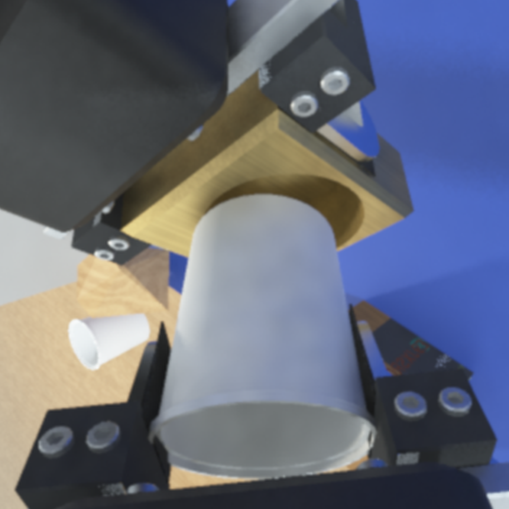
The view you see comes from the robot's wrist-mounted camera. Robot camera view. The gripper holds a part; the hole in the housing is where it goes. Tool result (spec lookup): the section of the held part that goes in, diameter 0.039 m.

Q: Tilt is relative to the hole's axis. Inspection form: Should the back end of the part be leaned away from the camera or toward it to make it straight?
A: The back end should be leaned 11° away from the camera.
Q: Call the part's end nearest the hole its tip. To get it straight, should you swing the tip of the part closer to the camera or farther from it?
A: closer
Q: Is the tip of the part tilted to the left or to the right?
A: The tip is tilted to the right.
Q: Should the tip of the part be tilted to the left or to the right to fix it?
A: The tip should be tilted to the left.
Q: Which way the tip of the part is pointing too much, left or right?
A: It points too much to the right.
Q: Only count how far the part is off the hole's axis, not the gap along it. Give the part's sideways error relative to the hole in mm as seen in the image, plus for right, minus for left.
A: -6.2 mm
